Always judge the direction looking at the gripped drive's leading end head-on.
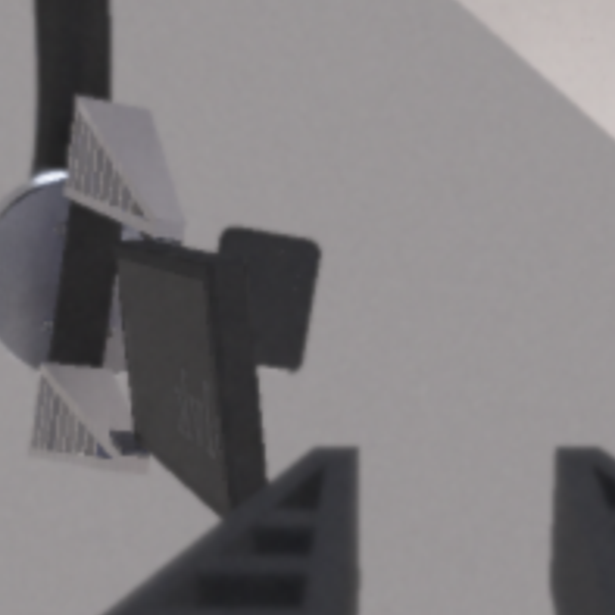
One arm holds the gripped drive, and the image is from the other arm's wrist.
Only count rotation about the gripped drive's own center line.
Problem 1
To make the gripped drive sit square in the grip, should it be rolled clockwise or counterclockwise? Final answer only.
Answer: clockwise
